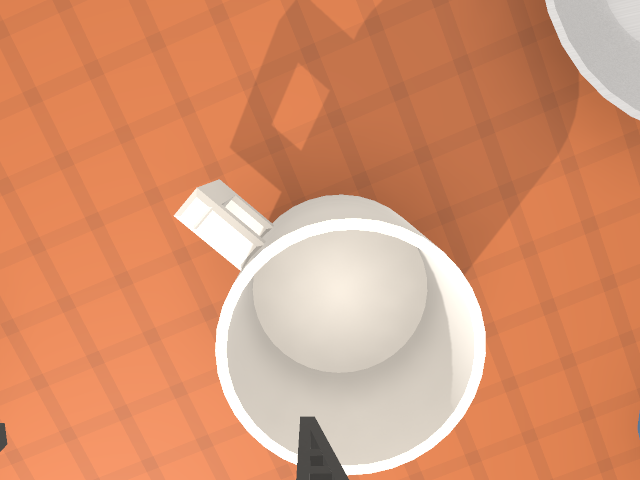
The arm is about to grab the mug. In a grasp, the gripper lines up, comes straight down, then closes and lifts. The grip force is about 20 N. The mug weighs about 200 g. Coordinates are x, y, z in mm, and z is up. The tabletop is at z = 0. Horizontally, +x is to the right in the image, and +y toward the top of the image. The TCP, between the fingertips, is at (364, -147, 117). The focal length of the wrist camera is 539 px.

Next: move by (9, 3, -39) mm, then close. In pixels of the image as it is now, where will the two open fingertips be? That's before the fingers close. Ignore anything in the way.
(107, 356) and (333, 352)

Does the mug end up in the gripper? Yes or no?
No

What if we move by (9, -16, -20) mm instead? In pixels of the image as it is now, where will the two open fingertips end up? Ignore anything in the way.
(85, 448) and (335, 442)

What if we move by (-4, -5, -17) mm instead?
(29, 418) and (287, 412)

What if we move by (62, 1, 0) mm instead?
(270, 426) and (562, 420)

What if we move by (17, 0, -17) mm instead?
(108, 398) and (367, 393)
